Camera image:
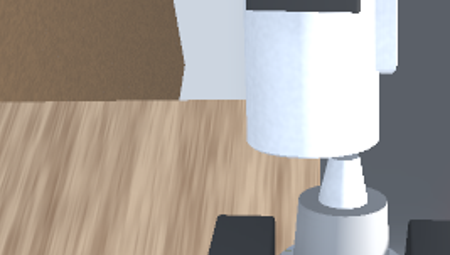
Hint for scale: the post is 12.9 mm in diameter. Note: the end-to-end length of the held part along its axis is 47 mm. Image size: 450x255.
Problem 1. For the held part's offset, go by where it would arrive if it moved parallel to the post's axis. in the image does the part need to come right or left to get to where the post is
right
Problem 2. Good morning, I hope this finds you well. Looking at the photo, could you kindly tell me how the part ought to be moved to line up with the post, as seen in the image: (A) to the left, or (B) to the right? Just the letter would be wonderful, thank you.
B
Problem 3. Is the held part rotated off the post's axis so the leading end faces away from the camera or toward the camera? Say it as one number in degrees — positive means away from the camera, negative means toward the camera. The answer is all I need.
-2
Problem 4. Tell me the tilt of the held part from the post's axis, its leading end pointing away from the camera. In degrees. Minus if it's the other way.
-2
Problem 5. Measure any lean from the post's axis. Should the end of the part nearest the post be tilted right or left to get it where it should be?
left
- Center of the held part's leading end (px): (313, 140)
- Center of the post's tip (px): (344, 155)
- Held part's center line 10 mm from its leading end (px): (311, 64)
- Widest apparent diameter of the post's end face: 30 px
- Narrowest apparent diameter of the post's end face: 10 px
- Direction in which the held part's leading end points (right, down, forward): [0.01, 0.99, 0.16]
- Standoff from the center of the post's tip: 0.2 cm
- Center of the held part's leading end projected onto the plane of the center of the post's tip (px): (312, 154)
